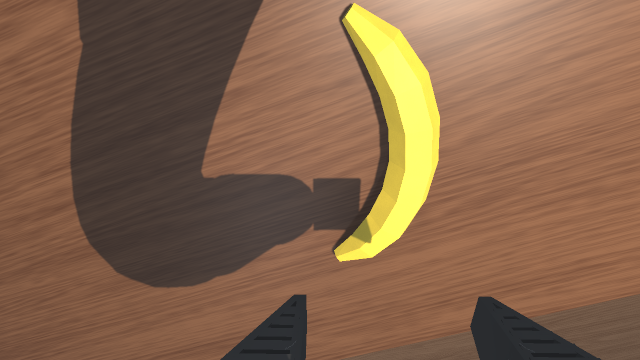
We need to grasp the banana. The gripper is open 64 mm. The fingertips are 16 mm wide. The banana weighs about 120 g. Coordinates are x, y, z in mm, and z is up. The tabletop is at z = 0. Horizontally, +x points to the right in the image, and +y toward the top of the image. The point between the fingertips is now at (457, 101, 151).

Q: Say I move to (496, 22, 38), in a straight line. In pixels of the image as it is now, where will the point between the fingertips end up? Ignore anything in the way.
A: (409, 266)

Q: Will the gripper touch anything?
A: No
